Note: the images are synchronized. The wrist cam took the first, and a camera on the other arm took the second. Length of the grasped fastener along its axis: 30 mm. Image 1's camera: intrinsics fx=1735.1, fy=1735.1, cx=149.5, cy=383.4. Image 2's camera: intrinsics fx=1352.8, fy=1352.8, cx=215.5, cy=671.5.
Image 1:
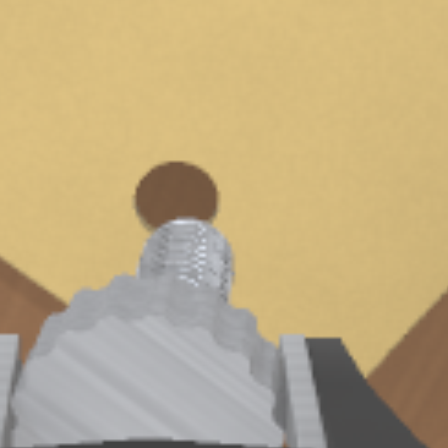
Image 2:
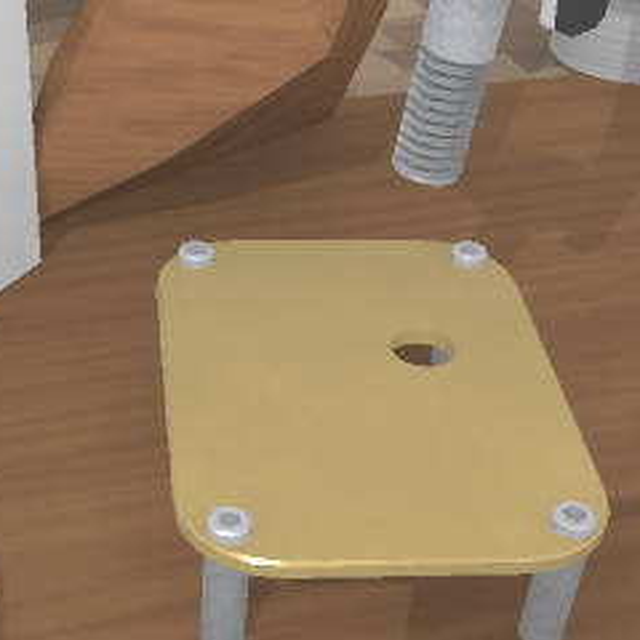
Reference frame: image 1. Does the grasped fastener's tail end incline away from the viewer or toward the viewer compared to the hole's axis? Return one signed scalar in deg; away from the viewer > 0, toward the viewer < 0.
2.6

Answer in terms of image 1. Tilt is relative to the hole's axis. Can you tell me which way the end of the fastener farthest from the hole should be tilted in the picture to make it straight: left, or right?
Right

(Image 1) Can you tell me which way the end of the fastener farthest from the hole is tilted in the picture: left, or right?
Left

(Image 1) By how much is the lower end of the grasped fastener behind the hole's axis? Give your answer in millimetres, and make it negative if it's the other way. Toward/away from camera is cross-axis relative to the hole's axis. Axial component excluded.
-4

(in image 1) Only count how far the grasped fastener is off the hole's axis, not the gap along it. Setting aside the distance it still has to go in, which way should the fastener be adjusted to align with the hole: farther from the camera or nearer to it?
Farther
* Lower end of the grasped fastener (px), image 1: (188, 259)
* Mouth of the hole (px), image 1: (176, 202)
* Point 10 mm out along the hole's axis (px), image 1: (175, 239)
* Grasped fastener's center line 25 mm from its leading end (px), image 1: (153, 404)
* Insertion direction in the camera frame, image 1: [0.03, -0.44, 0.90]
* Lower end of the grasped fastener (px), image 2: (425, 168)
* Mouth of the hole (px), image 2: (423, 347)
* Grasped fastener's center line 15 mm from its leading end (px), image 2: (461, 32)
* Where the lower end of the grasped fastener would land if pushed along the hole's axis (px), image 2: (396, 353)
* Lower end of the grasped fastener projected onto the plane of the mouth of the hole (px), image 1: (190, 167)

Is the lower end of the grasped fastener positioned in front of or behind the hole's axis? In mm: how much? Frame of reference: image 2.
In front, 2 mm

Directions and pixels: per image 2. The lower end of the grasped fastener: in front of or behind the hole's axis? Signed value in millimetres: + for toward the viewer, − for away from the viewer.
2

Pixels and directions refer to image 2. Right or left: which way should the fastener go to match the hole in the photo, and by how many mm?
Right, 3 mm

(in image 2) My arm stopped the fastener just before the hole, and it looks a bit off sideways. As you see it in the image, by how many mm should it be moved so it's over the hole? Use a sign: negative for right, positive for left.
-3 mm
